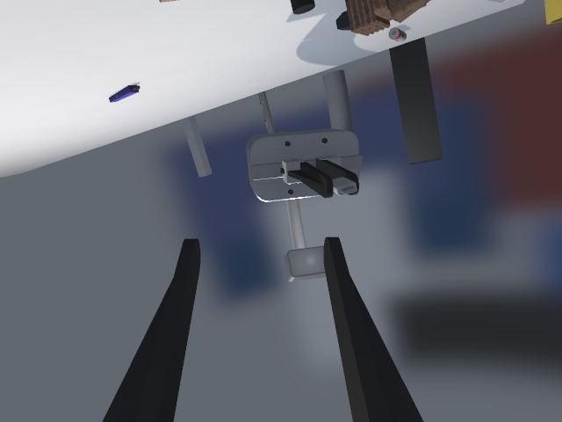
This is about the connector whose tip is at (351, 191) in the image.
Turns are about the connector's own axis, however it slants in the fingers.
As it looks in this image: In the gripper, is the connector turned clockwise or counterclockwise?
Counterclockwise

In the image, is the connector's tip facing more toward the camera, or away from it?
Toward

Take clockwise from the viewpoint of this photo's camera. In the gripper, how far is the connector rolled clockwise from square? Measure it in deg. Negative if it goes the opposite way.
-10

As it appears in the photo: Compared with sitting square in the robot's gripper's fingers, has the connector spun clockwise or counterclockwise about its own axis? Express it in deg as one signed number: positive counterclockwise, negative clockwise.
10
